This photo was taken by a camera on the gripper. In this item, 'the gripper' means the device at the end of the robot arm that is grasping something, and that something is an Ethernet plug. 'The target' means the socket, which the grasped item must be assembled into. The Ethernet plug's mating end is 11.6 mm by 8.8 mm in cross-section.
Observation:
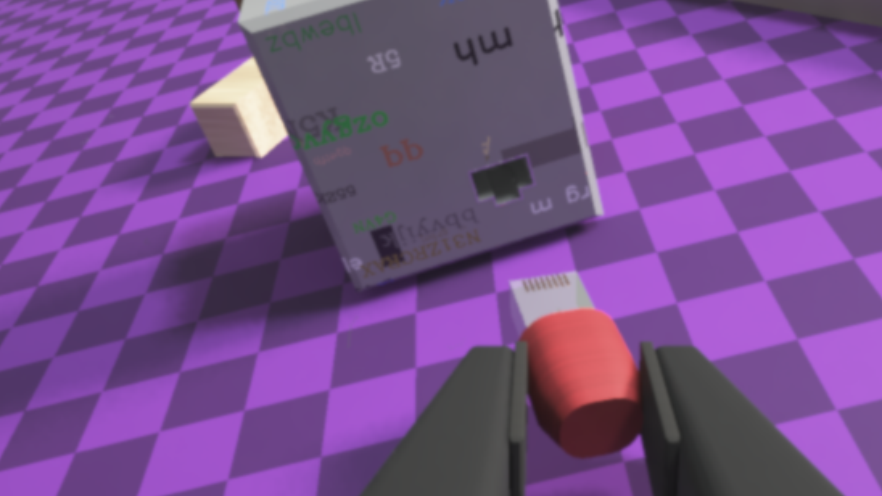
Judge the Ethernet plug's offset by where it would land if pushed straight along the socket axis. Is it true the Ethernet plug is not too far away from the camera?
No
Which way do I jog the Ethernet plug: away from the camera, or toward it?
toward
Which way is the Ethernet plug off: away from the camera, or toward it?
away
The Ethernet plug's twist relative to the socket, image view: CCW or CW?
CW
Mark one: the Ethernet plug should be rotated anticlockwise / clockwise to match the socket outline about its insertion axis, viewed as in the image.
anticlockwise
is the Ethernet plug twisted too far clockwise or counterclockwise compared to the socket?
clockwise
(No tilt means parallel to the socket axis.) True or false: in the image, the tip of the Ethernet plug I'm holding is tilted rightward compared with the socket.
False
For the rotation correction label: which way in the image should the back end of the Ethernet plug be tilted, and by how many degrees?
Left, 1.6°
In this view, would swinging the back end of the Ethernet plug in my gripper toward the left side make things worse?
No
